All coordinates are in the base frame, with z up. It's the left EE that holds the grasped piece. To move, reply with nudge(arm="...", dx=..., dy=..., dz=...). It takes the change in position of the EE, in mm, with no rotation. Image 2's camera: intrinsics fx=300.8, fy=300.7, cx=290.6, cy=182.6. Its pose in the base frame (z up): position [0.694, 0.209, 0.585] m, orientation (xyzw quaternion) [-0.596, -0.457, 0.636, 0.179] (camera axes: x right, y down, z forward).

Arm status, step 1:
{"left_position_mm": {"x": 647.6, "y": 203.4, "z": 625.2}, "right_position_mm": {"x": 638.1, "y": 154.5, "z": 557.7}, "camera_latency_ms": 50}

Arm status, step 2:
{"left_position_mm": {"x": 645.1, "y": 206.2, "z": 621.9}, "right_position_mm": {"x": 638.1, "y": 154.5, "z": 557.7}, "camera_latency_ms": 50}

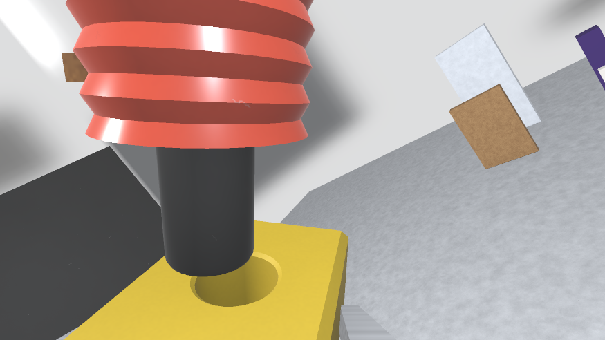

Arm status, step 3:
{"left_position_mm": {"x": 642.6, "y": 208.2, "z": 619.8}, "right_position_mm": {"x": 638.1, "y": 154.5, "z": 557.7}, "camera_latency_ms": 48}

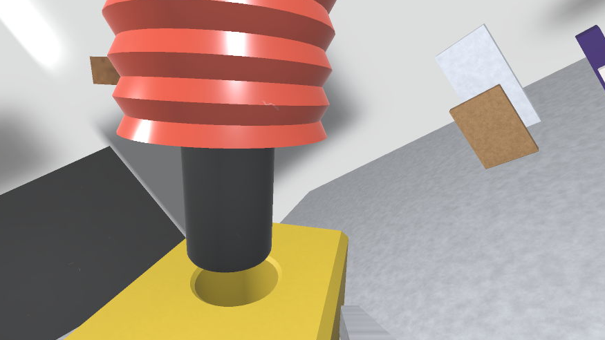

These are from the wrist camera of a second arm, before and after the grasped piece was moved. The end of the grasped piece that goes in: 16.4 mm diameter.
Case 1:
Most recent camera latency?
48 ms
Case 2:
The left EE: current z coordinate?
619.8
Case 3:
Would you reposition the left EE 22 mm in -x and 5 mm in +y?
nudge(arm="left", dx=-22.0, dy=5.0, dz=0.0)
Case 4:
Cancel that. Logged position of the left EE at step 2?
{"x": 645.1, "y": 206.2, "z": 621.9}
